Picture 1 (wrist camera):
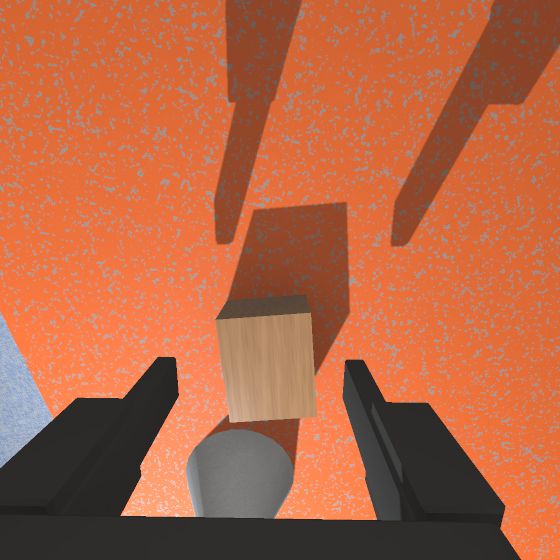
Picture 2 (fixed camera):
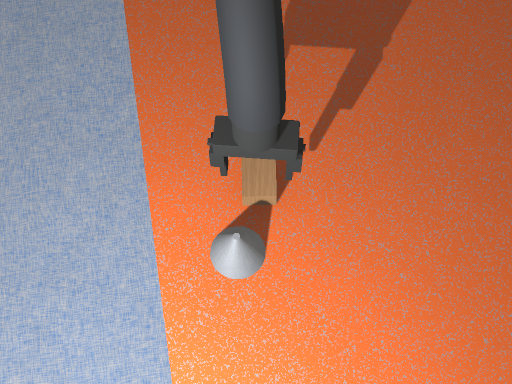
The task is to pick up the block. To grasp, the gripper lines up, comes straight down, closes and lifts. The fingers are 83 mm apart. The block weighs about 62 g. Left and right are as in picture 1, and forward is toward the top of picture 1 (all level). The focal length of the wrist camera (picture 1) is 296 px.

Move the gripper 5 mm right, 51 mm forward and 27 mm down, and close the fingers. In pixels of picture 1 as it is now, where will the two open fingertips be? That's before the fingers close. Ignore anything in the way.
[197, 267] and [347, 268]

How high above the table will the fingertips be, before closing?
17 mm

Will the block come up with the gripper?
No.
